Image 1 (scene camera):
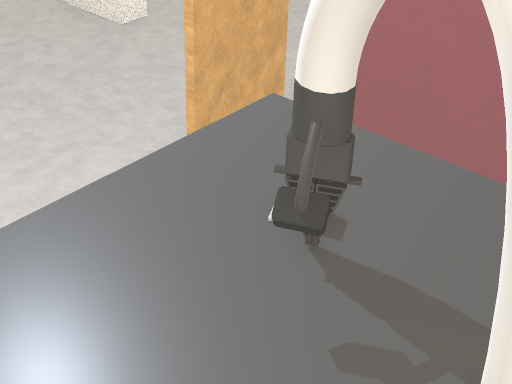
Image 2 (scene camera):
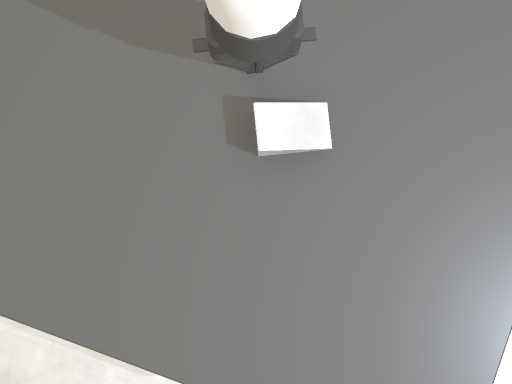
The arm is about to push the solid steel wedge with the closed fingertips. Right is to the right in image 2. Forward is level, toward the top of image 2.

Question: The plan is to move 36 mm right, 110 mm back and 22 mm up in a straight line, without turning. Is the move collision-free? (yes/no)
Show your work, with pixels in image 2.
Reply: Path of the gripper's tip: (254, 67) to (292, 176)
Height above the table: 6 mm to 28 mm
After 36 mm, a finger hits the solid steel wedge at (253, 103).
Answer: no
